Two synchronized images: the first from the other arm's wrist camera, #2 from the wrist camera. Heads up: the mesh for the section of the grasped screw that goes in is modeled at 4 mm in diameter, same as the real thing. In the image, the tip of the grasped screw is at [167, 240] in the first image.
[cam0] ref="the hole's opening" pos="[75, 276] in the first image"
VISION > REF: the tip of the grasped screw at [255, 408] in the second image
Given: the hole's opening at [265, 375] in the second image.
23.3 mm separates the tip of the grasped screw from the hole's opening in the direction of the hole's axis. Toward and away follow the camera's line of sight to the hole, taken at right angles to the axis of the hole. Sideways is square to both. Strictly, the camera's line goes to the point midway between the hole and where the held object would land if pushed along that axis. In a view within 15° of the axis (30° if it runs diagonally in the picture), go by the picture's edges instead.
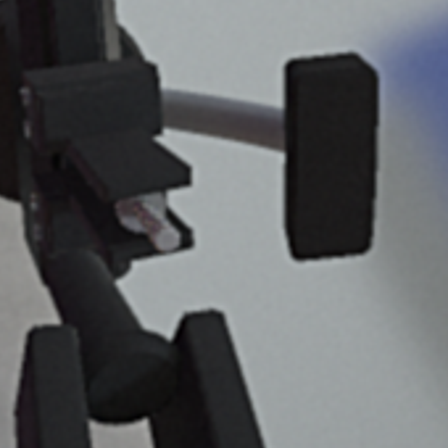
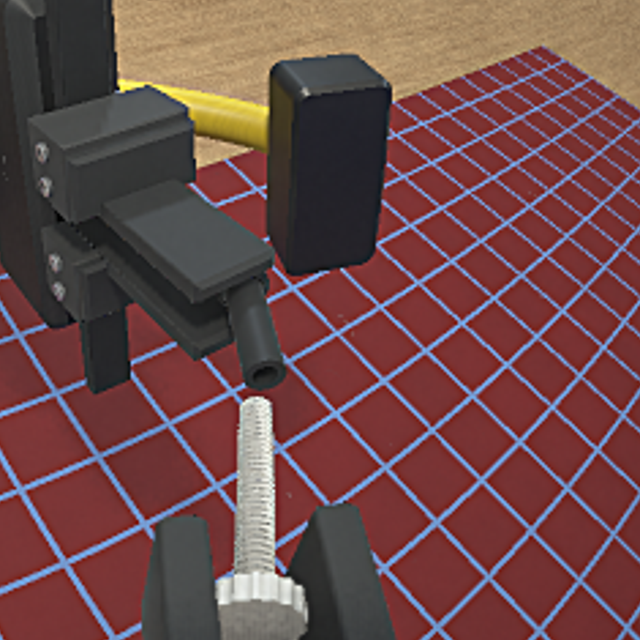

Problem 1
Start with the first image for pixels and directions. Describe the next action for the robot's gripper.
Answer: Tilt the grasped screw's rear end 3° left and 14° closer to the camera, pivoting on its leading end. Move the grasped screw 12.7 mm left and 16.9 mm closer to the camera. Then push it straight in.
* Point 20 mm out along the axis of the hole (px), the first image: [45, 217]
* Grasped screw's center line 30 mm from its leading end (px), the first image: [141, 207]
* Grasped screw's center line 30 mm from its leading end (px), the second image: [252, 612]
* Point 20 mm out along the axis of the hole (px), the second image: [289, 474]
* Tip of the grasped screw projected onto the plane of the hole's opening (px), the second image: [227, 286]
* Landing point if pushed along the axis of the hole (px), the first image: [226, 305]
